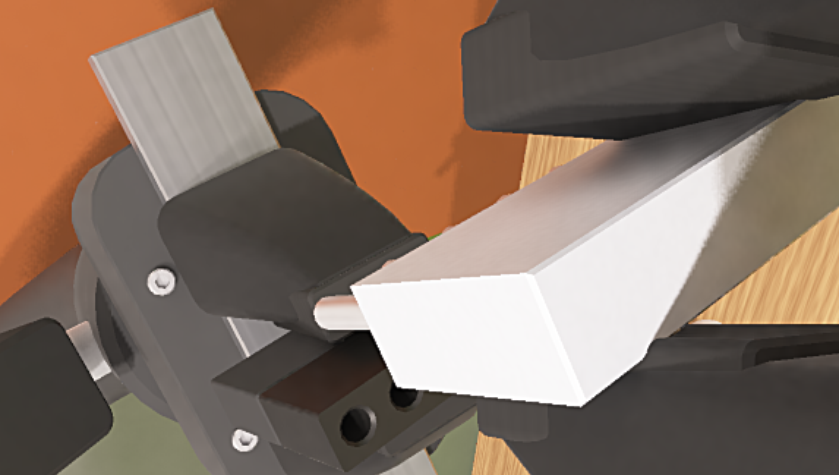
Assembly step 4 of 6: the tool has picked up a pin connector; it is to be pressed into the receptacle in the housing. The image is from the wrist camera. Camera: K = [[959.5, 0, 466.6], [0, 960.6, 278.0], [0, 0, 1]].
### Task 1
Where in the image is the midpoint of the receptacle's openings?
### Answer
[451, 359]
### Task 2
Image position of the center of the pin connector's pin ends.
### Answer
[453, 240]
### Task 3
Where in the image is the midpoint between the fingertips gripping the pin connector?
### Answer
[560, 233]
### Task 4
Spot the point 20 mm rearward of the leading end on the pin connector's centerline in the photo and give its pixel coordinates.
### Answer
[579, 224]
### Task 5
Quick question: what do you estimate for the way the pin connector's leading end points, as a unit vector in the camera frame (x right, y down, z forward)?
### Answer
[-0.56, 0.04, 0.83]
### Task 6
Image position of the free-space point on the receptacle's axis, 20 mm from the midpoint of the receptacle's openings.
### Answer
[552, 377]
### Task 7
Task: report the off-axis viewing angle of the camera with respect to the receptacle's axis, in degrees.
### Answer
36°
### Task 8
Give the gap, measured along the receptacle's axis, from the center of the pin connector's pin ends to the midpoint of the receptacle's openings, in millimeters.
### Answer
22.0 mm
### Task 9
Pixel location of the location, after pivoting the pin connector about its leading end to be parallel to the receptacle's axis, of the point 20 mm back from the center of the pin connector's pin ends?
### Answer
[587, 242]
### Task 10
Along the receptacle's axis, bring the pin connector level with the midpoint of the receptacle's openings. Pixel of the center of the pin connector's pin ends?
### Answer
[347, 239]
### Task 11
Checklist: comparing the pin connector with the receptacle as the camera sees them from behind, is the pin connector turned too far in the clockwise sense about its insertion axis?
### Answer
Yes
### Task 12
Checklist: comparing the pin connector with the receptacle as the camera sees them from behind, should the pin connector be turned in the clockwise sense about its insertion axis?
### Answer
No
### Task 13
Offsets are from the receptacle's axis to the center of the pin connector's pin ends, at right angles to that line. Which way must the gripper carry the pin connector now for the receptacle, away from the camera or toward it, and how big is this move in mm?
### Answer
Away from the camera, 17.6 mm.
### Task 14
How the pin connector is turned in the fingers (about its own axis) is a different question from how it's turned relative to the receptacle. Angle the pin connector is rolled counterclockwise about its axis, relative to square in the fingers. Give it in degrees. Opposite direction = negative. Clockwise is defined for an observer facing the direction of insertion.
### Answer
+25
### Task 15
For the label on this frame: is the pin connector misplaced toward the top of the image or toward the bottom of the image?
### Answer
Top
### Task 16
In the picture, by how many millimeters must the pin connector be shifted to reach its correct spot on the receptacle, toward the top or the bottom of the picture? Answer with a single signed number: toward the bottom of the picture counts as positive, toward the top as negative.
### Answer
+13.7 mm
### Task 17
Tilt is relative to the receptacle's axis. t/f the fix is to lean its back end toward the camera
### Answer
false
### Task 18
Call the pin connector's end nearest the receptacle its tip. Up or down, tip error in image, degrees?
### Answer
Down 4°
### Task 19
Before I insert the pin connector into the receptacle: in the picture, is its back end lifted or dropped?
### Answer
Lifted
